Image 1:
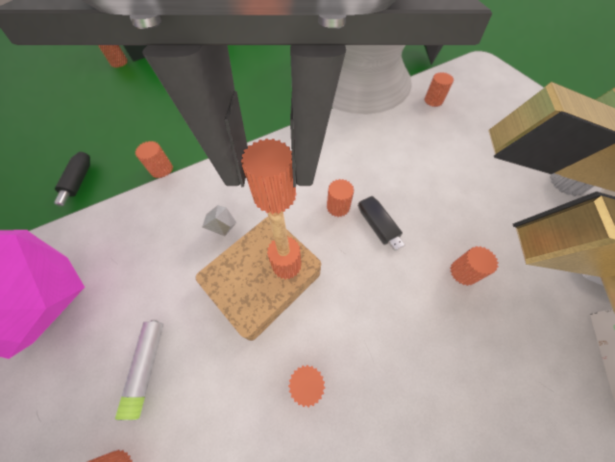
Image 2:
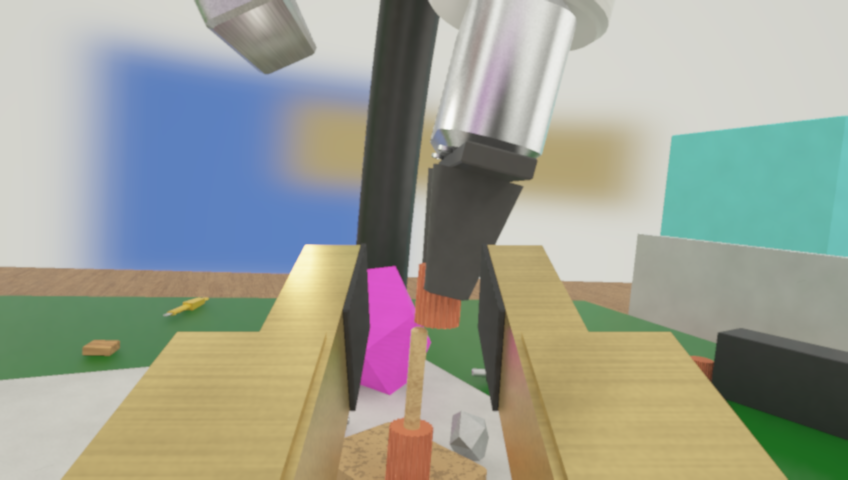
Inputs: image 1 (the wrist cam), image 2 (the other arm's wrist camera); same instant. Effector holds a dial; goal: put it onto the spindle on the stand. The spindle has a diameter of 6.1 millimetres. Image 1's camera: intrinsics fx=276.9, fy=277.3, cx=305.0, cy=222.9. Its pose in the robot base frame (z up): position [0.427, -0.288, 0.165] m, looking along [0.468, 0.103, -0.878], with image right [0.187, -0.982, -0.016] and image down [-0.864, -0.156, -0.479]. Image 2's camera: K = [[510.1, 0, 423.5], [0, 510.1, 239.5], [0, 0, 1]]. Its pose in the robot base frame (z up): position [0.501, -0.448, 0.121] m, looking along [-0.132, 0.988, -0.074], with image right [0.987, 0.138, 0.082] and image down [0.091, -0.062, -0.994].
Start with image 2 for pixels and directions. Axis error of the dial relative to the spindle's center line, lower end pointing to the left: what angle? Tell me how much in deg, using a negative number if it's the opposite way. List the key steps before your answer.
Lower end at (436, 323)
10 mm back along its center line: (438, 296)
If it were straight, that would be at (438, 296)
The difference has a component of 0.0 px to the left
At about 2.74 px/mm, that's 0.0 / 2.74 = 0.0 mm
Its upper end leans asin(0.0 / 10) = 0° that way
Final answer: 0

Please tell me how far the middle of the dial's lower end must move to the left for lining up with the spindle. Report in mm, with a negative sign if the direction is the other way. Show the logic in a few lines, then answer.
Lower end at (436, 323), spindle at (419, 327)
Gap along the axis ≈ 2.1 mm
Pushed straight on, it lands at (436, 328)
Its miss has a component of 16.3 px to the right
Scale that way ≈ 2.73 px/mm
Offset = 16.3 / 2.73 = 6.0 mm
Final answer: 6.0
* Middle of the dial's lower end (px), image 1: (274, 195)
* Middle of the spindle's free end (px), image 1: (275, 211)
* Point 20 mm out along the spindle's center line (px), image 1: (268, 179)
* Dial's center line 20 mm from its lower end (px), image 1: (267, 160)
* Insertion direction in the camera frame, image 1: [0.02, 0.48, 0.88]
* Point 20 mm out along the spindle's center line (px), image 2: (424, 273)
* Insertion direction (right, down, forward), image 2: [-0.08, 0.99, 0.07]
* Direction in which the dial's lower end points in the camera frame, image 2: [-0.08, 0.99, 0.07]
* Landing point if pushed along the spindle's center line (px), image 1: (275, 198)
